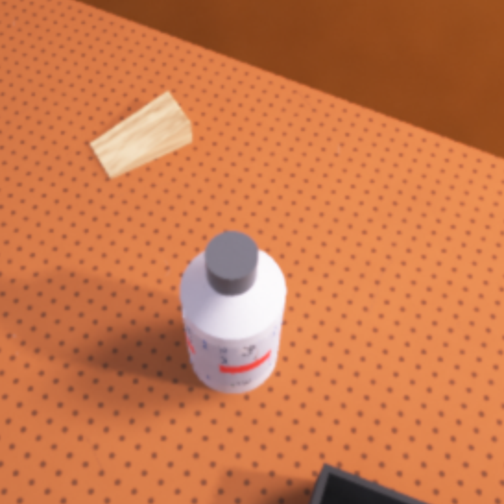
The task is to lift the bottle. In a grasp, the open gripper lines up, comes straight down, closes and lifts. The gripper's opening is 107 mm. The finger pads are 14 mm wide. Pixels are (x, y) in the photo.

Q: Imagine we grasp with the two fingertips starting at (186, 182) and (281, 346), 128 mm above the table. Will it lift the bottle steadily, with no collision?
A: Yes
